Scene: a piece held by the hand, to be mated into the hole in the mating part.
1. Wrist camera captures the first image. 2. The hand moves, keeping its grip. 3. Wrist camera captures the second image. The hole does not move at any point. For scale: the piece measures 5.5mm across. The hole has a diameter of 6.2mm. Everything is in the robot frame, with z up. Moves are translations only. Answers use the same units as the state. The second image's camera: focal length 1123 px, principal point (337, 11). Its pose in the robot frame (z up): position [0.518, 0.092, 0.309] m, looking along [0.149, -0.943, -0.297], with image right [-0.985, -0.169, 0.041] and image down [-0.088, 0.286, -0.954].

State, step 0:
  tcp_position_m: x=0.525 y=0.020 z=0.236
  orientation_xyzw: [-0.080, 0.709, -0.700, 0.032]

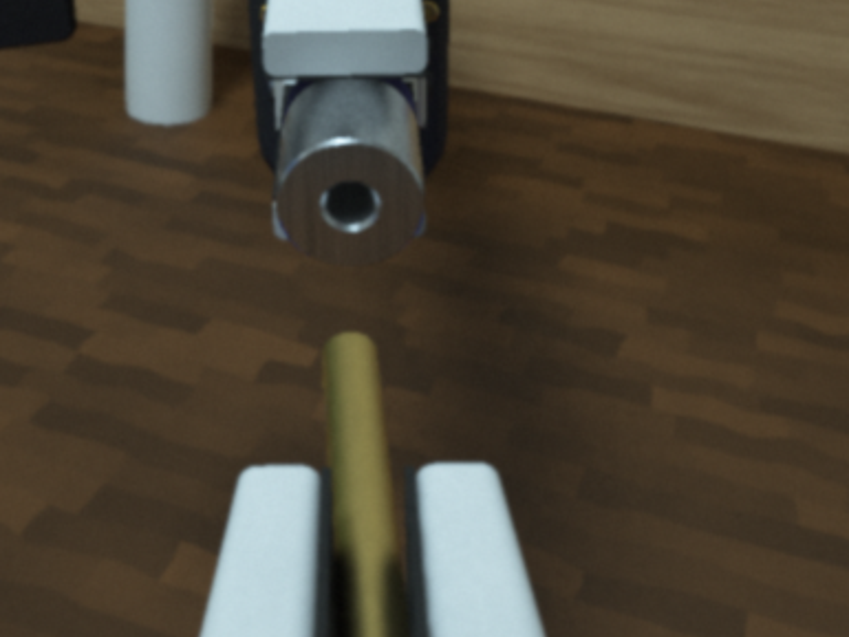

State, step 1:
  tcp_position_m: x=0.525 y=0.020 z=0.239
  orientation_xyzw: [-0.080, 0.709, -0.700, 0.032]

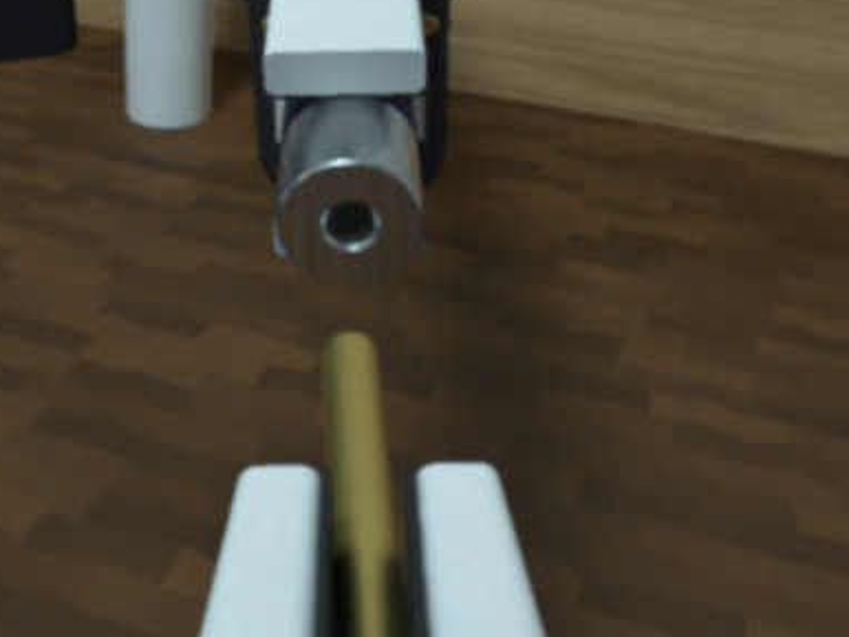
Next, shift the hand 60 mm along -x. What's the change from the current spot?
x=-0.060 y=0.000 z=0.000
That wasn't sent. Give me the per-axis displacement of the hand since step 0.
x=0.000 y=0.000 z=0.003
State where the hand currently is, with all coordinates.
x=0.525 y=0.020 z=0.239
